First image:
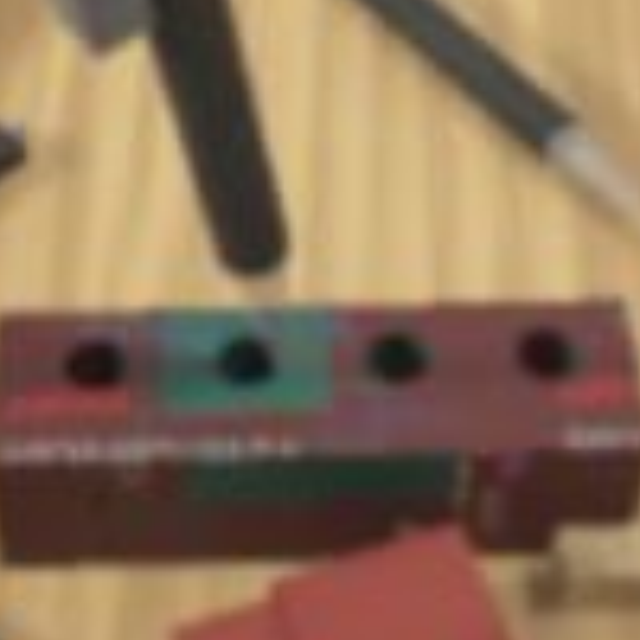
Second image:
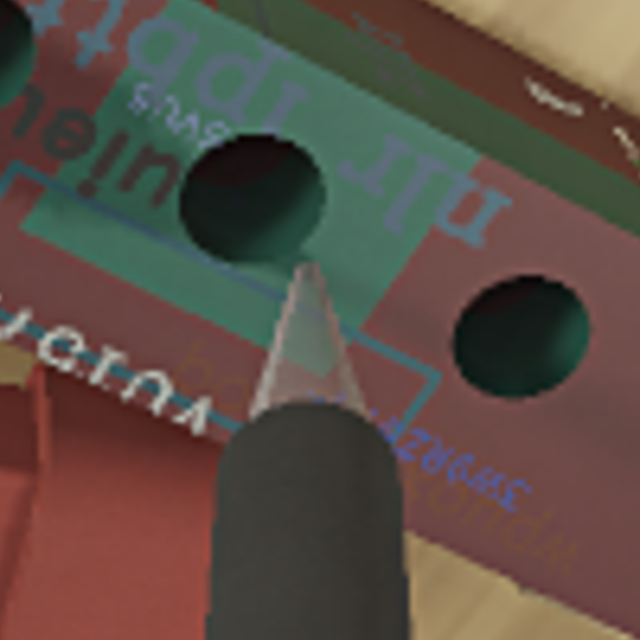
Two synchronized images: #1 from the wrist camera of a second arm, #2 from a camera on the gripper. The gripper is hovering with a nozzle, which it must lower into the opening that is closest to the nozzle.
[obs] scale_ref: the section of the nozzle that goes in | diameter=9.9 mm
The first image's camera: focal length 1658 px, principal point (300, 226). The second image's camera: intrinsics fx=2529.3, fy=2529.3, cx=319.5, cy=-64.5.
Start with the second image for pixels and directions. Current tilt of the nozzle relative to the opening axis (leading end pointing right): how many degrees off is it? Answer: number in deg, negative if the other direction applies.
7

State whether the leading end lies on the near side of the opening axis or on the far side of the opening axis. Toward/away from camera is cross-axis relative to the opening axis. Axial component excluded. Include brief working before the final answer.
The second image: leading end at (308, 273), opening at (252, 200)
The first image: leading end at (289, 373), opening at (247, 360)
Let g be the gap along the axis, d the offset away from the second image's camera, and s the offset to the right in the second image
s ≈ 2.6 mm
In the second image it looks 6.6 mm out along the axis: 0.48 g + 0.88 d - 0.01 s = 6.6
In the first image it looks -2.4 mm out along the axis: 0.61 g - 0.55 d + 0.57 s = -2.4
Solving: g = 0.3 mm, d = 7.4 mm
Answer: Far side

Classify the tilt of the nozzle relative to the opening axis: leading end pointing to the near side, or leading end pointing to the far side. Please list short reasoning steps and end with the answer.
If it were straight, the nozzle would be seen about 30° from end-on
It's seen about 24° from end-on
Its back end leans 30 - 24 = 6° to the near side, so its leading end points to the far side
Answer: Far side
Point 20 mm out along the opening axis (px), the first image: (245, 285)
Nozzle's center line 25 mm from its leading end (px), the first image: (263, 281)
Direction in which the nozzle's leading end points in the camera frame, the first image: [0.16, 0.65, 0.74]
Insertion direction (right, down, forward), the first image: [-0.01, 0.67, 0.74]
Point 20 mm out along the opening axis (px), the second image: (288, 332)
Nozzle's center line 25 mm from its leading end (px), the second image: (308, 424)
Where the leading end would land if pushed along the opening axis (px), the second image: (307, 271)
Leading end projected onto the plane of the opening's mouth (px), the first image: (289, 374)
